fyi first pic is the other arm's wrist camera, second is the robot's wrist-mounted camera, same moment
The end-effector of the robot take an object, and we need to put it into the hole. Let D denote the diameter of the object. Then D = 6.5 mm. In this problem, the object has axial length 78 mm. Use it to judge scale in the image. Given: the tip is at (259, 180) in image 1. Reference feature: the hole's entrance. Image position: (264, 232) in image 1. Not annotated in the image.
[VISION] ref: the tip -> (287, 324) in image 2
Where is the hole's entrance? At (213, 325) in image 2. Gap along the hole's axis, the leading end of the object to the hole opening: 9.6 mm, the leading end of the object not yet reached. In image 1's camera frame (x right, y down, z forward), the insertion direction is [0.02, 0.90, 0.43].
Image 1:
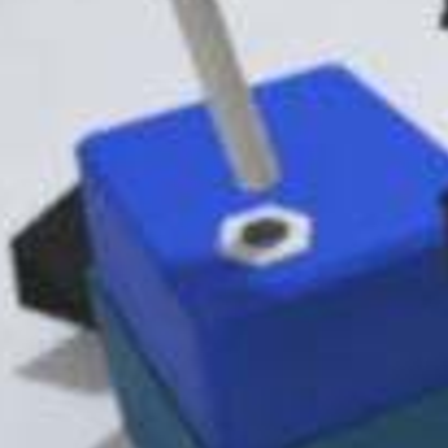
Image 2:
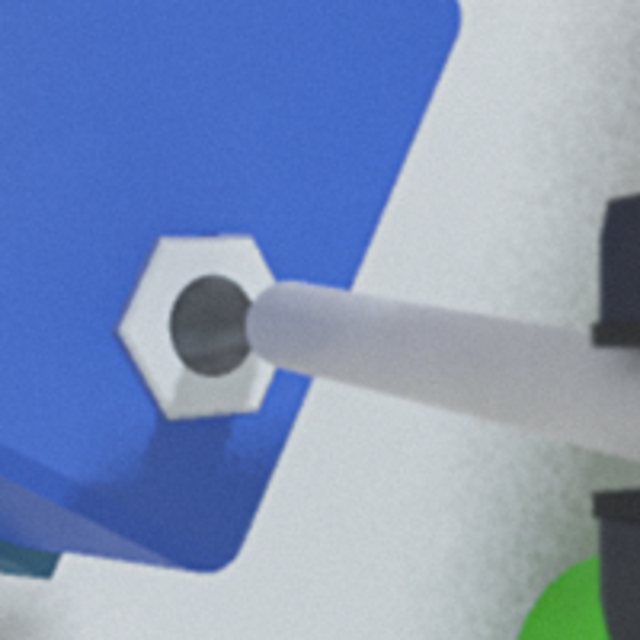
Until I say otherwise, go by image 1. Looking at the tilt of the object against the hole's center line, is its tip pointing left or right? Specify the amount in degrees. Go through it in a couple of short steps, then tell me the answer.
Tip at (259, 180)
20 mm back along its center line: (216, 64)
If it were straight, that would be at (246, 63)
The difference has a component of 29.6 px left
At about 6.87 px/mm, that's 29.6 / 6.87 = 4.3 mm
Its tail end leans asin(4.3 / 20) = 12° that way, so its tip points right
Final answer: 12° right
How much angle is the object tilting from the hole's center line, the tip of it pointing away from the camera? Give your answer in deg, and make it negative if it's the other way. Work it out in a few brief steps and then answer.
If it were straight, the object would be seen about 58° from end-on
It's seen about 64° from end-on
Its tail end leans 64 - 58 = 6° away from the camera, so its tip points towards the camera
Final answer: -6
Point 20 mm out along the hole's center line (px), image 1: (251, 120)
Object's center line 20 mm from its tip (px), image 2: (403, 349)
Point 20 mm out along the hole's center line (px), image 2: (370, 326)
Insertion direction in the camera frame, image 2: [-0.71, 0.01, 0.71]
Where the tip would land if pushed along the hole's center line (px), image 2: (215, 324)
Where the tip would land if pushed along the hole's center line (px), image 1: (266, 232)
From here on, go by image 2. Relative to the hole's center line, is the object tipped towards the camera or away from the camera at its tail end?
Towards
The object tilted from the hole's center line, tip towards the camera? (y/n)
No
